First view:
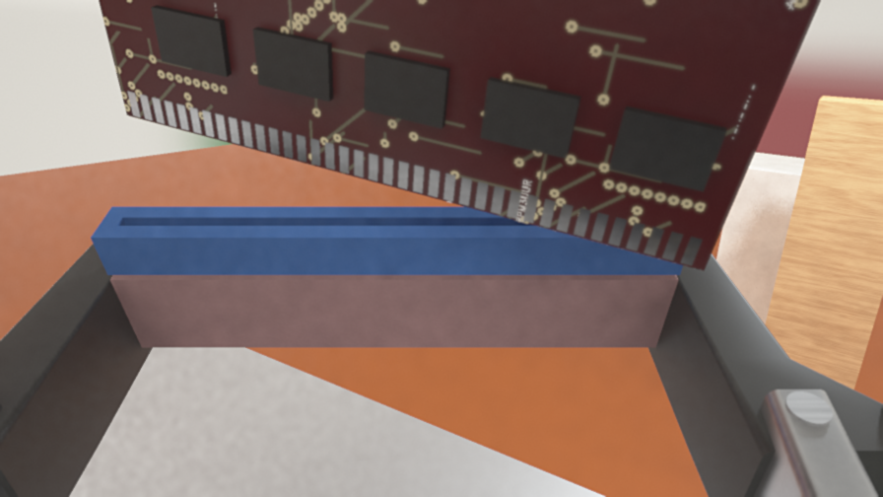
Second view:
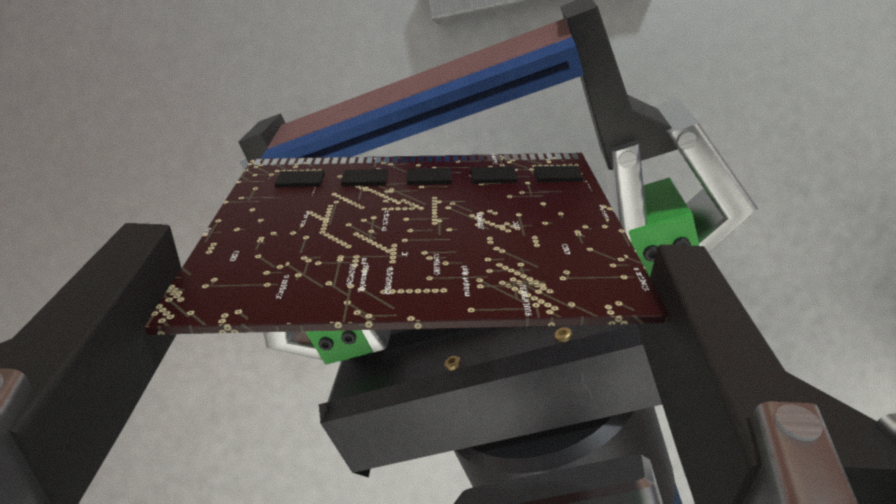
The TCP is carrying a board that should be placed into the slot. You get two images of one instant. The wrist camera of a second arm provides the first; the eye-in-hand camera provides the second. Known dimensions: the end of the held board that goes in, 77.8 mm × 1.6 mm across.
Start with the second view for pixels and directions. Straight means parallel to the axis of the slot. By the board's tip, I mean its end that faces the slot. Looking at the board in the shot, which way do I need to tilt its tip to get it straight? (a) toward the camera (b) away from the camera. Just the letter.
a
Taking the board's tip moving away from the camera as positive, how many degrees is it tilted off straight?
5°
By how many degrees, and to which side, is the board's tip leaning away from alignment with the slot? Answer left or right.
2 degrees, left
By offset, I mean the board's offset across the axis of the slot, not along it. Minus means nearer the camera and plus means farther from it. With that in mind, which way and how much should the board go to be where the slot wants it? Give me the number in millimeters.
-4.7 mm
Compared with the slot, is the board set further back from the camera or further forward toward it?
Further back
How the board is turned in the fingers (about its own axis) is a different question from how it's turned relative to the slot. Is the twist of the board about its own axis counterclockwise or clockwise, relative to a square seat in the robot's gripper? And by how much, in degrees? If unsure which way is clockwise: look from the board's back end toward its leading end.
counterclockwise, 2°
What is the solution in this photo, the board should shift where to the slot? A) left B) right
A
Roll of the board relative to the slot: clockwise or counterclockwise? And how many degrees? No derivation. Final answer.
clockwise, 21°
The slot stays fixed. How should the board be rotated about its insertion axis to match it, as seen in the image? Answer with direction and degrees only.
counterclockwise 21 degrees
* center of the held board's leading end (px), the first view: [383, 182]
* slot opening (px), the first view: [393, 221]
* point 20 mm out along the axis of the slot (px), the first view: [384, 91]
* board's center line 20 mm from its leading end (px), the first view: [388, 20]
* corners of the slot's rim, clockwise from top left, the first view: [131, 217], [655, 217], [658, 225], [126, 225]
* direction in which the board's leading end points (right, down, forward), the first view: [-0.08, 0.79, 0.60]
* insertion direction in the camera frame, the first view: [0.00, 0.77, 0.64]
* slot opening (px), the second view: [413, 120]
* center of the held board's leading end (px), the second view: [417, 158]
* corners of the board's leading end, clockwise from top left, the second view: [259, 158], [574, 152], [574, 158], [260, 164]
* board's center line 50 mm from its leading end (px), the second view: [411, 273]
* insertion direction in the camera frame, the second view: [0.03, -0.57, 0.82]
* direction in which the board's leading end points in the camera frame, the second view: [-0.02, -0.51, 0.86]
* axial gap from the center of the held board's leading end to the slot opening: 10.4 mm
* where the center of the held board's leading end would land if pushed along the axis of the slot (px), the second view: [420, 139]
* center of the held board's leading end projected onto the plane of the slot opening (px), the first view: [388, 245]
